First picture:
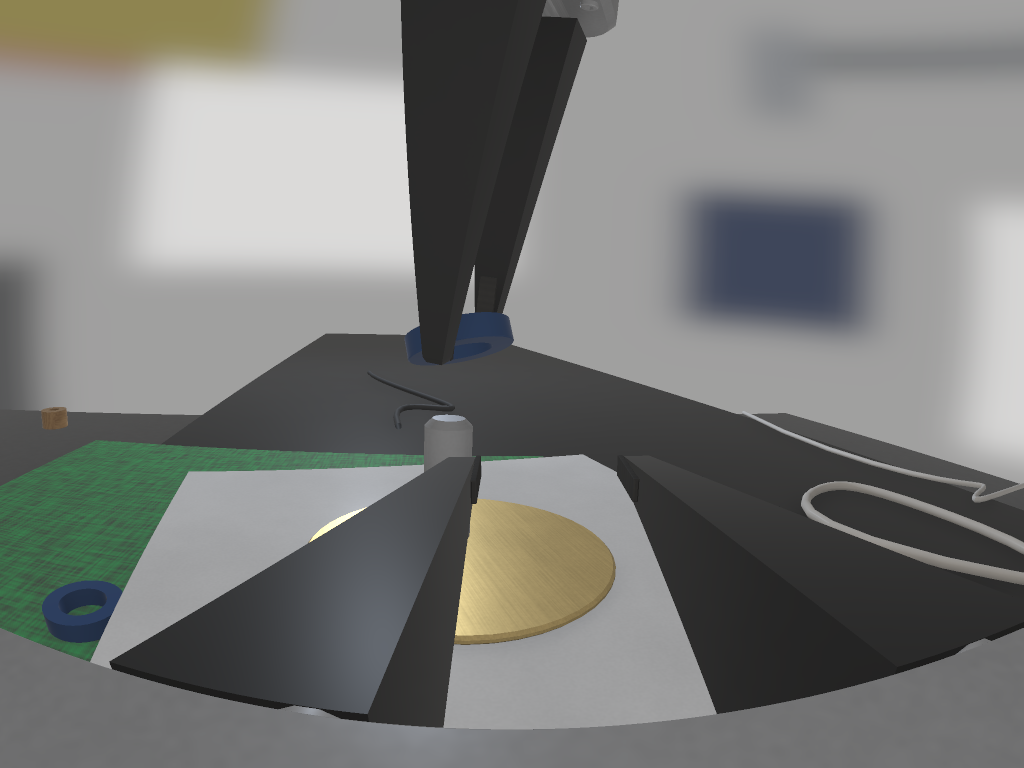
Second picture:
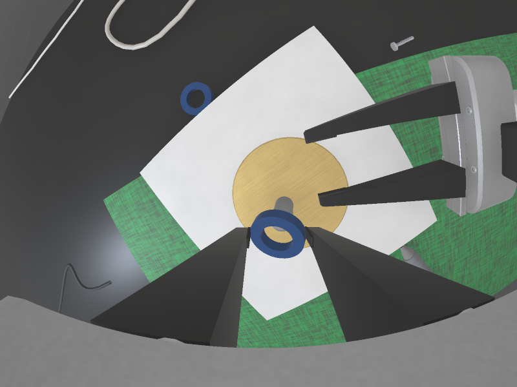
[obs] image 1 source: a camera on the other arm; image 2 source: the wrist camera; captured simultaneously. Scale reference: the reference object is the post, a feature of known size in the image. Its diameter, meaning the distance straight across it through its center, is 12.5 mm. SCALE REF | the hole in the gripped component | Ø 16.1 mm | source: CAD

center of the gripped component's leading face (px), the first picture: (461, 351)
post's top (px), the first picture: (448, 418)
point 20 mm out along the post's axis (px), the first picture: (451, 340)
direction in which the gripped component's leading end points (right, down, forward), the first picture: [0.20, 0.97, -0.13]
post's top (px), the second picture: (281, 223)
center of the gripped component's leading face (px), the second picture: (279, 231)
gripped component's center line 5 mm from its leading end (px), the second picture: (276, 237)
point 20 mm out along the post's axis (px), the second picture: (279, 238)
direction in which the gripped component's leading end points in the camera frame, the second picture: [0.31, -0.54, 0.78]
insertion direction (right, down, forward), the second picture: [0.14, -0.27, 0.95]
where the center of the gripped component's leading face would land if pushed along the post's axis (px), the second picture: (281, 218)
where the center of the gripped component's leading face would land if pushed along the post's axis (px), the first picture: (459, 419)
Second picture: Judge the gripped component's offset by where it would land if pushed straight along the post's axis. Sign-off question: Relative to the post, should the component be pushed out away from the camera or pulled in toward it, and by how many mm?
Out away from the camera, 2.8 mm
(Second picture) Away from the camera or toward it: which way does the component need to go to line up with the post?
away
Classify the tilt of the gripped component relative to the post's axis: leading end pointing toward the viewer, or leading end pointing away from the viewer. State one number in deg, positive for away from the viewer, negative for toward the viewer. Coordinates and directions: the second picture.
-19.2
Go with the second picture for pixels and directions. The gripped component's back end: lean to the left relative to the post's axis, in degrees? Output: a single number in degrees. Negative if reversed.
8.6
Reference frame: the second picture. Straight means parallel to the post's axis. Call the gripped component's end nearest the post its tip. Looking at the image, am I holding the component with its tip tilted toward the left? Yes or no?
No
